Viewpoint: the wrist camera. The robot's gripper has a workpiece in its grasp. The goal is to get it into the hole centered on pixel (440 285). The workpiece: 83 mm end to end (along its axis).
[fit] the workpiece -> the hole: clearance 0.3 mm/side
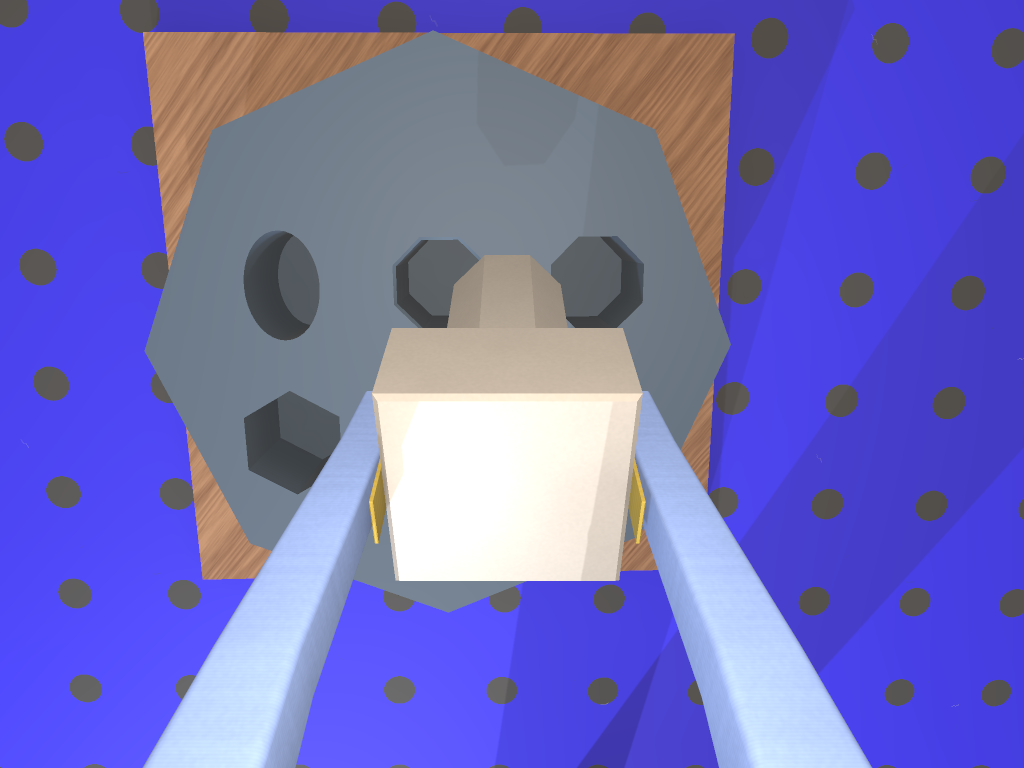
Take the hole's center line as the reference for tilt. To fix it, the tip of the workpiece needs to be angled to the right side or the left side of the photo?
It needs to be angled to the left side.
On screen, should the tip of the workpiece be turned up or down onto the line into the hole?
down
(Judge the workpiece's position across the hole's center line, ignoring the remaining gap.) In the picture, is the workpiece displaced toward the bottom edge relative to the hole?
Yes
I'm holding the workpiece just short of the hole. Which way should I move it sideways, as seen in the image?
Left.
